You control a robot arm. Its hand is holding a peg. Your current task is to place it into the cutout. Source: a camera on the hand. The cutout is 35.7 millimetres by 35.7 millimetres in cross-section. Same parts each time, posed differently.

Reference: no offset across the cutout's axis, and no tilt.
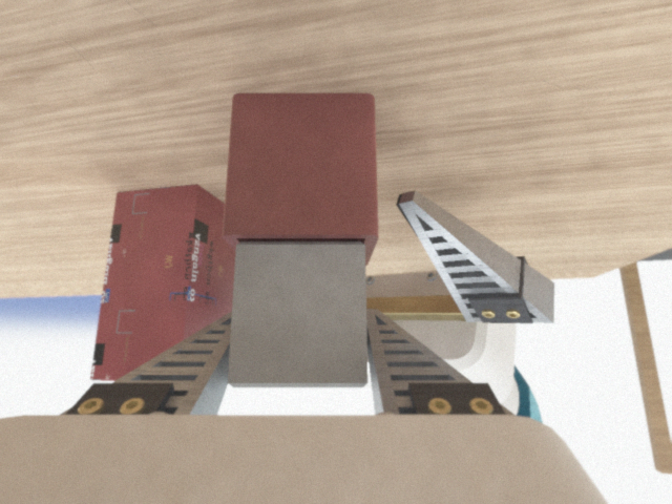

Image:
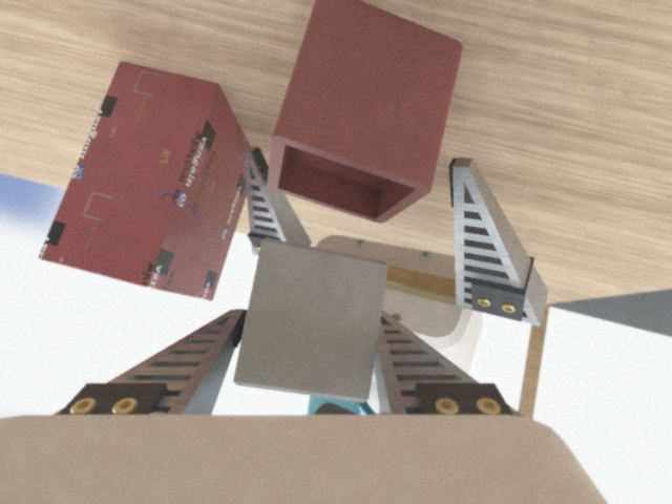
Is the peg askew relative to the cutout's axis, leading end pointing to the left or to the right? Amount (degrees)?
5° left
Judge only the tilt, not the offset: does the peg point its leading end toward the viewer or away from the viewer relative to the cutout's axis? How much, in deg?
1° toward
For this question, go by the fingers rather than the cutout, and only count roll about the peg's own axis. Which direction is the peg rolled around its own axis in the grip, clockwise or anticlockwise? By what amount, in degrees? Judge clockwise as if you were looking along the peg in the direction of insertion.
11° clockwise
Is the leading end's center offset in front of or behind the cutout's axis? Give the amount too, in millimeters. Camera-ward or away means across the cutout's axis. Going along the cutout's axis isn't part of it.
10.5 mm behind
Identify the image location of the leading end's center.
[317, 257]
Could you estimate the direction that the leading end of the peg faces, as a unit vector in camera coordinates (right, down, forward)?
[0.17, -0.97, 0.17]

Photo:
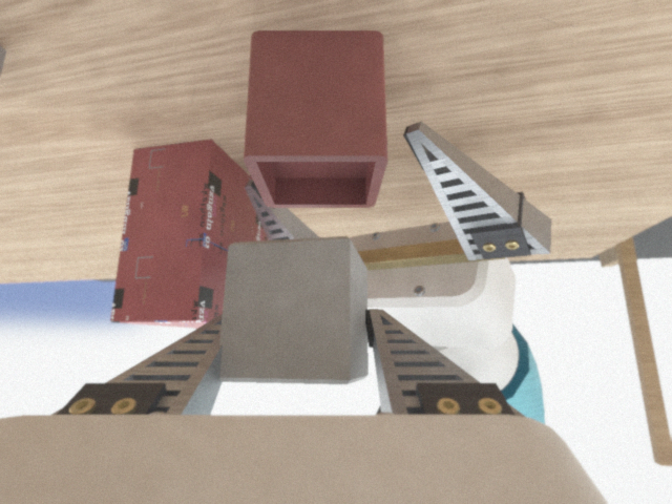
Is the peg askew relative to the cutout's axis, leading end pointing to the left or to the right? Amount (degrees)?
1° right
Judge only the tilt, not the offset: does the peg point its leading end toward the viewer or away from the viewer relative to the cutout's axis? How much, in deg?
2° away
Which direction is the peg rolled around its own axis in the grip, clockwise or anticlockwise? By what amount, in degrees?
12° anticlockwise
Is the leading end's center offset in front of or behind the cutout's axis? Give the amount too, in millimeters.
1.8 mm in front
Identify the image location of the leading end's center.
[305, 254]
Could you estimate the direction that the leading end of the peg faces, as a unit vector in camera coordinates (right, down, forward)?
[0.01, -0.96, 0.27]

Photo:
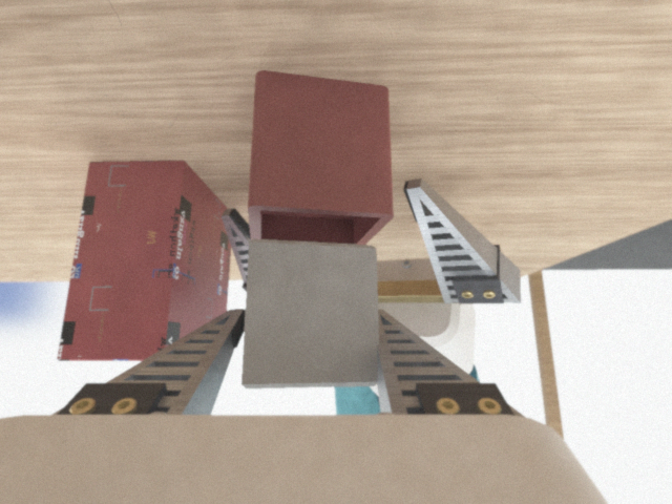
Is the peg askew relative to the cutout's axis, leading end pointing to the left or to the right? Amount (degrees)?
0°
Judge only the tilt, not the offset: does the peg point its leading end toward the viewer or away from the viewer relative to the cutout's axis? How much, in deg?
0°
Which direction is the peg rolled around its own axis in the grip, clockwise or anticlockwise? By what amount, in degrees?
12° clockwise
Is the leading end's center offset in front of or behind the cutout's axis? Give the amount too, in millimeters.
4.1 mm in front
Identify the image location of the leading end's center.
[306, 255]
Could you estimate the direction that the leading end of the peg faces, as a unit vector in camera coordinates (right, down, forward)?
[0.00, -0.97, 0.23]

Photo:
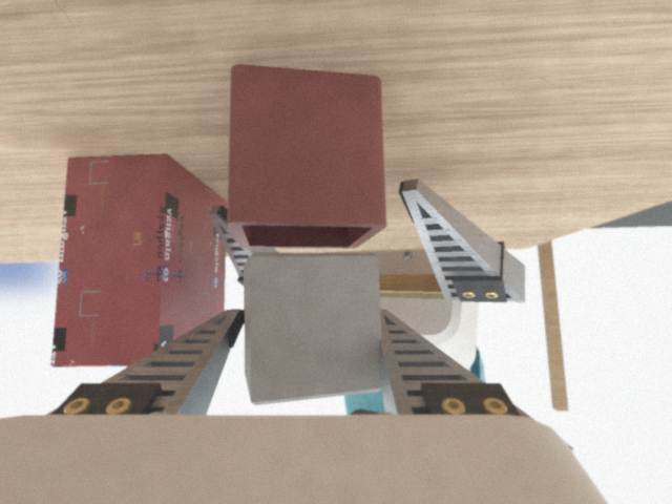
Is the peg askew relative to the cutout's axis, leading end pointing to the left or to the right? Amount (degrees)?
1° left
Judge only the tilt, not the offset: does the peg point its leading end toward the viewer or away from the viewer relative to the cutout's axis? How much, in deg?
2° toward
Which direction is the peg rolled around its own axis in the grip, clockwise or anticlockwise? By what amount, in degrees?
16° clockwise
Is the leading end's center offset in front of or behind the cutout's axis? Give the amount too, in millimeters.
0.0 mm
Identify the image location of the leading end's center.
[303, 257]
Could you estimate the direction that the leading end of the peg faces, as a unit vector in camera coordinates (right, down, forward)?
[-0.03, -1.00, 0.09]

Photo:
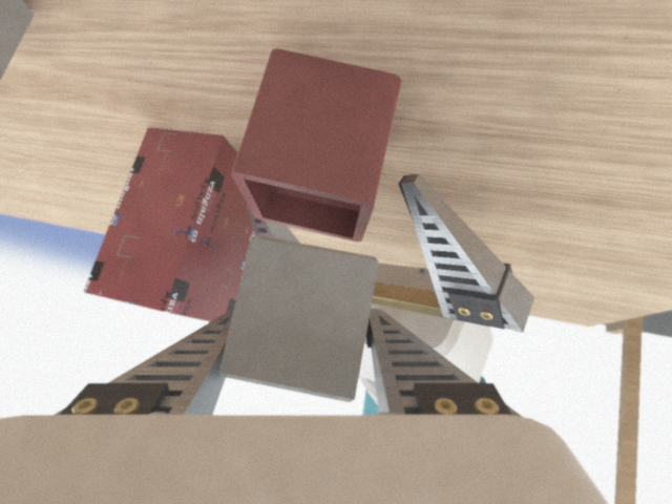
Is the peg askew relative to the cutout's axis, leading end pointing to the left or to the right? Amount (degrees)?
3° left
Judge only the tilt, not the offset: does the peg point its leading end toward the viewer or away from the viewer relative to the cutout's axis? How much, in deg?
2° toward
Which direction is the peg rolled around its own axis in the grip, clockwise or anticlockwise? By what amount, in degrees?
1° anticlockwise
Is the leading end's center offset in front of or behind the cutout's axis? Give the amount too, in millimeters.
5.0 mm in front
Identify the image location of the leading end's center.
[318, 256]
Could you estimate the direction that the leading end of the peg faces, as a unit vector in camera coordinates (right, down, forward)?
[0.19, -0.96, 0.19]

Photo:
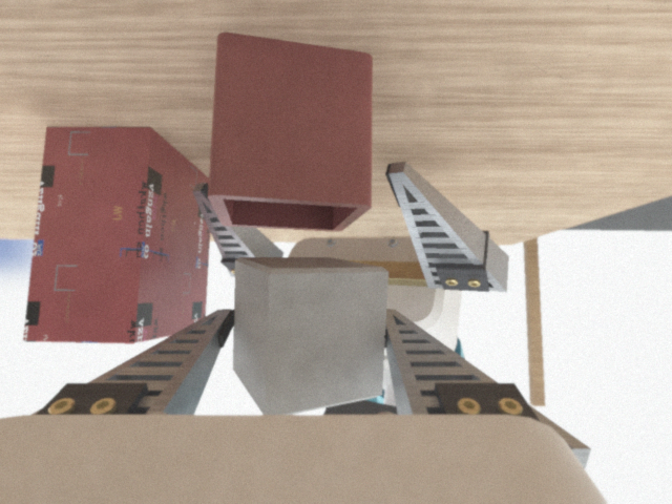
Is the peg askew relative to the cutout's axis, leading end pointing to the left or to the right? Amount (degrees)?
0°
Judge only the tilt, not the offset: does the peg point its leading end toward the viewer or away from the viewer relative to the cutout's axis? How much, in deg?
10° toward
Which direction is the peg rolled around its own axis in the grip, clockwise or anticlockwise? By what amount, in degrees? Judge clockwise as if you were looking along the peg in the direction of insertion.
28° clockwise
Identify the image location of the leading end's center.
[307, 261]
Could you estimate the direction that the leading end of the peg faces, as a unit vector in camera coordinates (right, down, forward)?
[0.04, -1.00, -0.06]
